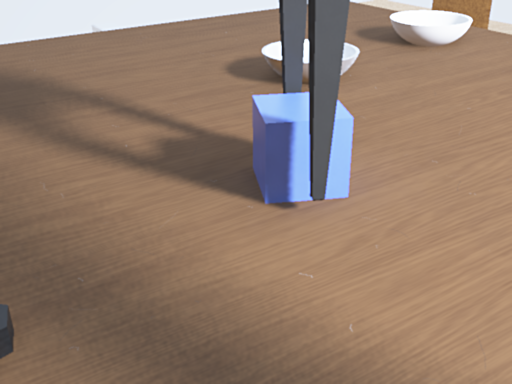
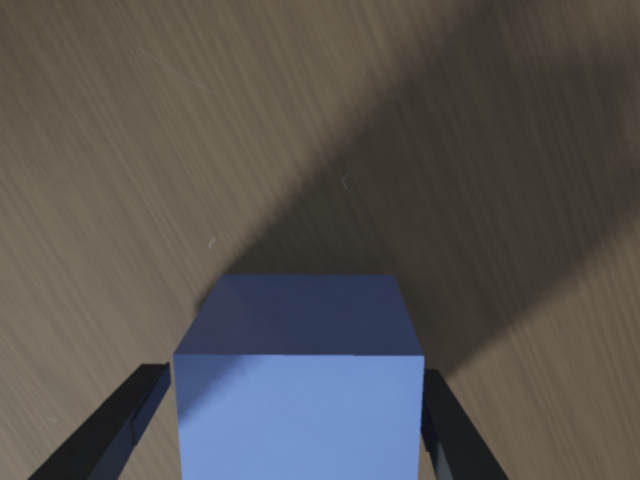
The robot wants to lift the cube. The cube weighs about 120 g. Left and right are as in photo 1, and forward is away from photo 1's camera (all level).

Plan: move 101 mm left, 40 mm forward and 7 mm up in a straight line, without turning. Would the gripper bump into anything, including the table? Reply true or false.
true
